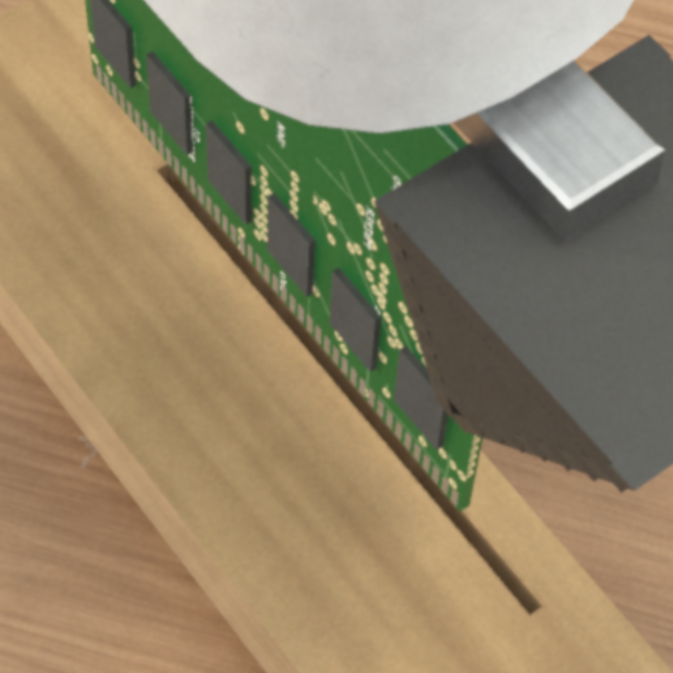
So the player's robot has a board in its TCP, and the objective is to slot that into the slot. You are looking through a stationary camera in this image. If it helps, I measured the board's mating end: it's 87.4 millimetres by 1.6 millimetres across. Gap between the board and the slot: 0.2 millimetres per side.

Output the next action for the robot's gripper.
Swing the board's upper end 2.3° left, pivoting on its lower end. Shift the board 8.8 mm right and 10.9 mm towards the camera. Then slide it straight in.
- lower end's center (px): [270, 278]
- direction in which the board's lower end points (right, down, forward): [-0.10, 0.51, 0.85]
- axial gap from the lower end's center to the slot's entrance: 7.7 mm
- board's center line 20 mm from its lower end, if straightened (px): [265, 190]
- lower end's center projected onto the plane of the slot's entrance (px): [272, 309]
